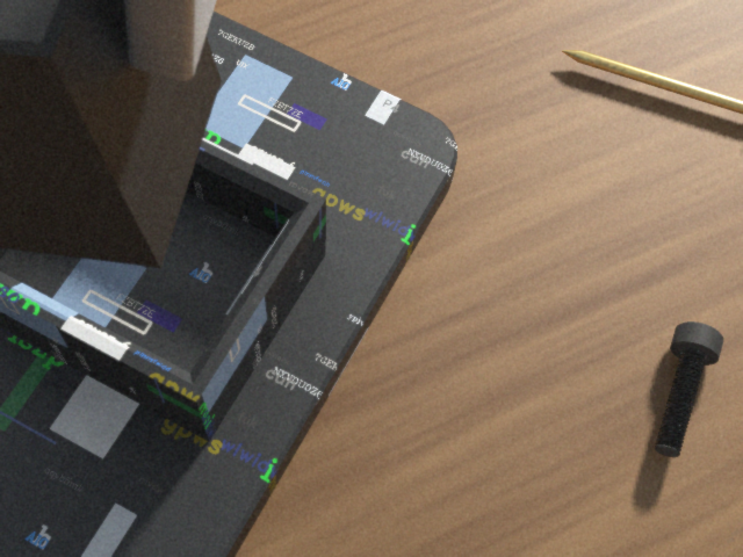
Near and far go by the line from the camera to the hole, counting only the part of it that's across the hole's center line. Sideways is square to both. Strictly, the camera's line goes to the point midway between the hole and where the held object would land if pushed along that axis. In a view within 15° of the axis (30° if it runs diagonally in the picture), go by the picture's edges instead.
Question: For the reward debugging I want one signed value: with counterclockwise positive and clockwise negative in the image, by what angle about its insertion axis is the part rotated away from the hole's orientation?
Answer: 17°
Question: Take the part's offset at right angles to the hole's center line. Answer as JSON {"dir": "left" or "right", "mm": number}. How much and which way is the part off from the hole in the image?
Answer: {"dir": "left", "mm": 7.5}
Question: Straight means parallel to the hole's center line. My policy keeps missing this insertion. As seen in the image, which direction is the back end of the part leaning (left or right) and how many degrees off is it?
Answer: Left, 5 degrees
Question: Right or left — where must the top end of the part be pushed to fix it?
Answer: It must be pushed to the right.
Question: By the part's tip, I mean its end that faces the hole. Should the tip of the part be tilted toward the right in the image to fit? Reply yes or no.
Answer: no
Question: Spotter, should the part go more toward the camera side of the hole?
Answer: No
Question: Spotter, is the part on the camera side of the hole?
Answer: Yes
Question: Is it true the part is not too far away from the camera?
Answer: Yes
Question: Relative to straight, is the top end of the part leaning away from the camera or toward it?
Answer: It leans 7 degrees away from the camera.
